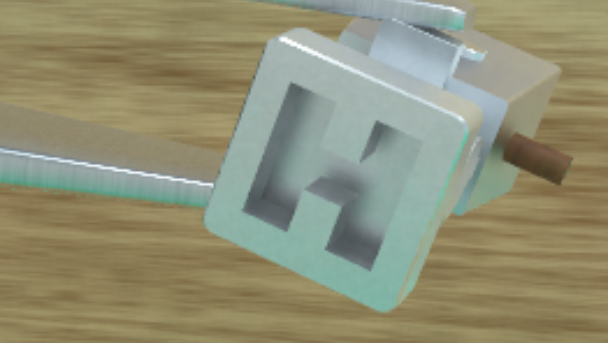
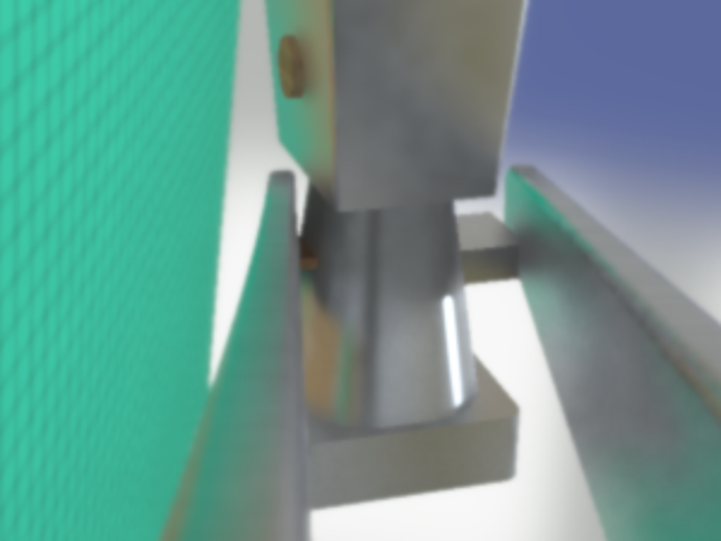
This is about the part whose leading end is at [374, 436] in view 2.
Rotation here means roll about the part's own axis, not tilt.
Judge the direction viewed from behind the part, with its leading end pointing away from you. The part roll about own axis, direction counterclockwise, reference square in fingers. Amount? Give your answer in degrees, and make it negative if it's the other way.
13.5
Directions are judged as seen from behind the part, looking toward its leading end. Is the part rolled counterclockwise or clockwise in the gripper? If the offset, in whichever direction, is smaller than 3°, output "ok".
Counterclockwise
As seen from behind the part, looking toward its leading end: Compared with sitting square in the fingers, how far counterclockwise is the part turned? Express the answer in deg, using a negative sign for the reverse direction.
13.5
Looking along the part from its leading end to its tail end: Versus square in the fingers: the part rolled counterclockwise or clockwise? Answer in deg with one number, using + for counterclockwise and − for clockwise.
-13.5
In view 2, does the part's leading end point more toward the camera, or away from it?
Away
